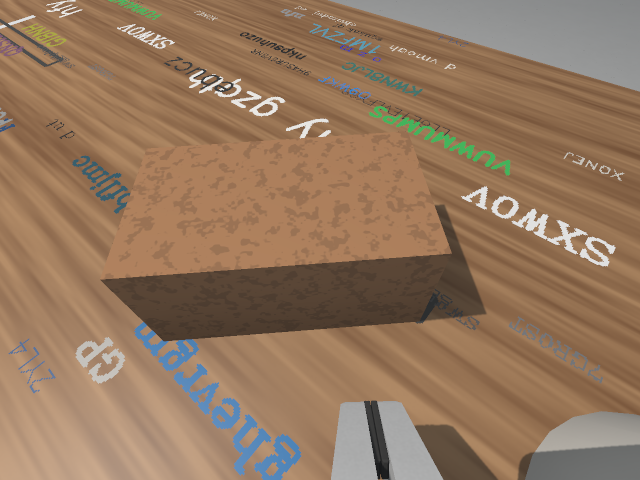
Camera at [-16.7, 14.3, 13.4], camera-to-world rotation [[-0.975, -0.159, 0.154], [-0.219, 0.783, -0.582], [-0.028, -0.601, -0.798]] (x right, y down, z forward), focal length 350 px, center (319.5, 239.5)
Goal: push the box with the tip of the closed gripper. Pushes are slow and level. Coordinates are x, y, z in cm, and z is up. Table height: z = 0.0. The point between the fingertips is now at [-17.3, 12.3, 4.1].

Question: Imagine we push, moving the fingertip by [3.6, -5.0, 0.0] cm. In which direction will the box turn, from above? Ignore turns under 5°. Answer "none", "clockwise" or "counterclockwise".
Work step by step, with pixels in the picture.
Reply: The push goes from [370, 408] to [286, 228].
In the picture, it goes mostly up.
The center of mass is at [285, 236]. Projected to the push's height, it's at [280, 208].
The push's line passes through the center of mass.
Pushing up, through the center of mass, slides it with almost no turn.
Answer: none
